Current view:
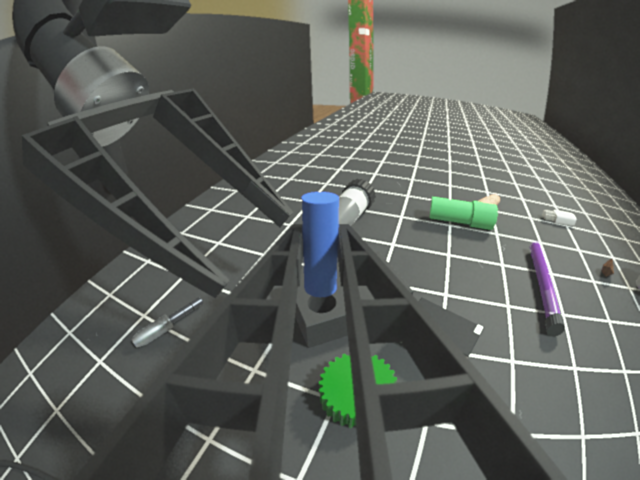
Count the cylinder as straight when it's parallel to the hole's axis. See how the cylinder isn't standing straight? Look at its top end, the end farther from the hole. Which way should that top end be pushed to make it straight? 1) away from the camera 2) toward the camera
2

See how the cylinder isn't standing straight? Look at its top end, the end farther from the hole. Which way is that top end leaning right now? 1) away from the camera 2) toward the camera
1

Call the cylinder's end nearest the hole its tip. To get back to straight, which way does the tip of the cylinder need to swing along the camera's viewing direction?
Away from the camera

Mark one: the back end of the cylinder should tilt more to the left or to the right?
left

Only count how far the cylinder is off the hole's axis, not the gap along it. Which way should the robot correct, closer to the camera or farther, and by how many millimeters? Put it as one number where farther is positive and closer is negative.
+25 mm

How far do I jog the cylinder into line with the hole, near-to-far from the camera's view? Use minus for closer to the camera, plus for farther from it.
+25 mm
